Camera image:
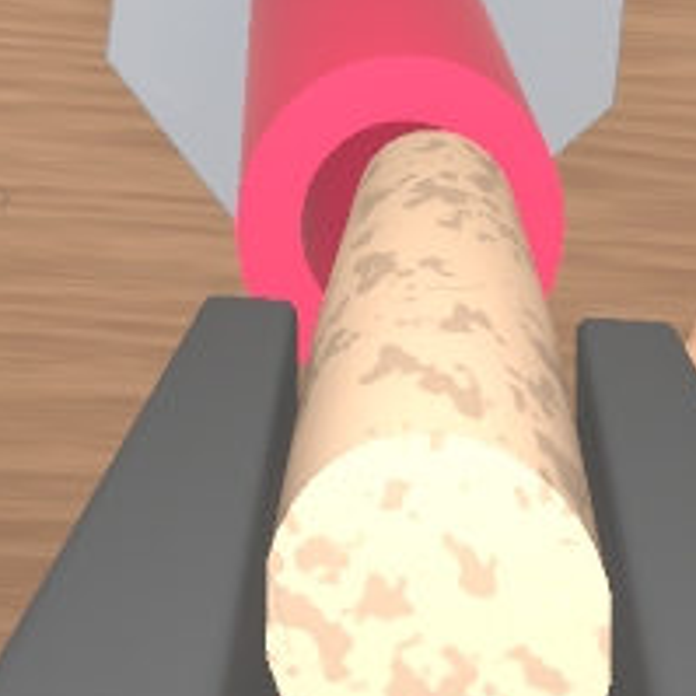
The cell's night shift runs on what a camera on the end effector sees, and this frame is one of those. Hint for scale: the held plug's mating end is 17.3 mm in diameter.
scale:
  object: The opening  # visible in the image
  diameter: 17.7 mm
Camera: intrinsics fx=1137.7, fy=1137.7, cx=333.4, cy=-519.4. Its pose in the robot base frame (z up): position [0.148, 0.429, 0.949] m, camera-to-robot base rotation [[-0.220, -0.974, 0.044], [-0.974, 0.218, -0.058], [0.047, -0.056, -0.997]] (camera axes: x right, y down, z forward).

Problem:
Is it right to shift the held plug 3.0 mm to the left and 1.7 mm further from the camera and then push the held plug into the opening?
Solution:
Not yet. Swing the held plug's tail end 7.2° to the right and 3.1° further from the camera, pivoting on its leading end. Then make that move, and guide it straight in.
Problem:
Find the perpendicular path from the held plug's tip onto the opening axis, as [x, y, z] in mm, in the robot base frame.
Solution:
[-1.7, 3.0, 0.0]
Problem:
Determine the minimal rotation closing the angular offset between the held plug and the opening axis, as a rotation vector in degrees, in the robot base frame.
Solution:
[7, -3, 0]
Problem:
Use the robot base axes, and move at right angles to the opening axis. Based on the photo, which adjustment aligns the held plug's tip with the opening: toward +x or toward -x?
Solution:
-x
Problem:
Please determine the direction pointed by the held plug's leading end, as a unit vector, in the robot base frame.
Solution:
[-0.06, -0.12, -0.99]
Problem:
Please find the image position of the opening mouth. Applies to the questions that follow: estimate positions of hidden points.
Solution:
x=401, y=224
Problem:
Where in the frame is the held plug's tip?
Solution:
x=435, y=214
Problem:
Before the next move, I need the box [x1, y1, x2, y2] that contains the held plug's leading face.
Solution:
[355, 130, 515, 298]
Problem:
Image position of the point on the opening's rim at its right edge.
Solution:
x=499, y=200
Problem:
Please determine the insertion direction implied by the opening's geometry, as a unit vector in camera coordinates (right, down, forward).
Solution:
[-0.05, 0.06, 1.00]
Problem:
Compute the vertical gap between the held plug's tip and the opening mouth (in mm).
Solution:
2.7
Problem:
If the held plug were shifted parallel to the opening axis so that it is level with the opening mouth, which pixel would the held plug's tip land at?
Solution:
x=430, y=196
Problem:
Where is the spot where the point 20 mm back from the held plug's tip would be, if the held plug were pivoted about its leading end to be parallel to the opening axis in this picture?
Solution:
x=475, y=387
